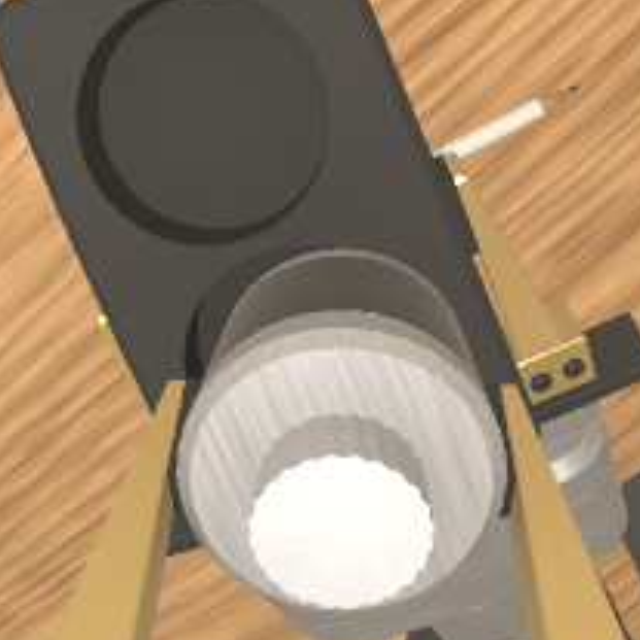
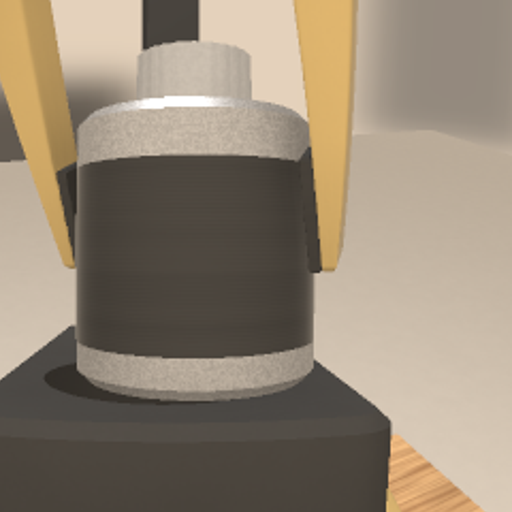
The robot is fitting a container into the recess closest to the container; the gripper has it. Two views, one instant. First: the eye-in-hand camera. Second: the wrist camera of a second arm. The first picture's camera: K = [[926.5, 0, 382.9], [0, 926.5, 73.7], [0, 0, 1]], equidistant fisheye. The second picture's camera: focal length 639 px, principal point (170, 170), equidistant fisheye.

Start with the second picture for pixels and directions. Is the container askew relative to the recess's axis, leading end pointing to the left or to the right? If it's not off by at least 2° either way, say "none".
none
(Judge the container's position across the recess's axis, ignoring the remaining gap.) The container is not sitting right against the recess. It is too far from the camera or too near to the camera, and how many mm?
Too near to the camera, by 2 mm.
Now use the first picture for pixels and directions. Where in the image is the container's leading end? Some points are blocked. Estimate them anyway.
(343, 364)
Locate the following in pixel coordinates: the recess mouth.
(308, 365)
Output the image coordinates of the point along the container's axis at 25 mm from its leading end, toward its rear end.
(342, 421)
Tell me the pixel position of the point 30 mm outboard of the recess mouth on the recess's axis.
(299, 435)
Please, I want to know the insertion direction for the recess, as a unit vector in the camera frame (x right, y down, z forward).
[-0.04, -0.04, 1.00]
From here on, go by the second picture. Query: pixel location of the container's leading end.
(194, 375)
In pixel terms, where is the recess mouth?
(163, 376)
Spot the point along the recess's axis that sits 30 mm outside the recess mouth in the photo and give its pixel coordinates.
(163, 216)
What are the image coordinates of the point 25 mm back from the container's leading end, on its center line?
(194, 240)
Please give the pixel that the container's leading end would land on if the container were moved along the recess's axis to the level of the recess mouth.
(194, 378)
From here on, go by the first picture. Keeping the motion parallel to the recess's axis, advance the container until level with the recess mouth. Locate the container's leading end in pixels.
(343, 363)
